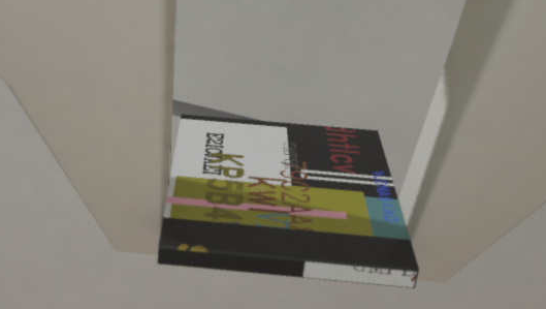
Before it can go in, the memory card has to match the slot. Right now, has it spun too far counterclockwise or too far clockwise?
counterclockwise

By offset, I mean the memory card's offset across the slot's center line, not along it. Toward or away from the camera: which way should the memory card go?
Away from the camera

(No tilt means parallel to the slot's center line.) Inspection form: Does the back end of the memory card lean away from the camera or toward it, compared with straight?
The back end leans 3° toward the camera.

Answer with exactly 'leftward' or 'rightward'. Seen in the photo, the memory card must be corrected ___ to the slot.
leftward

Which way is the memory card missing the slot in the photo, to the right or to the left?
It's missing it to the right.

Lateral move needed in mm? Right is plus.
-9 mm
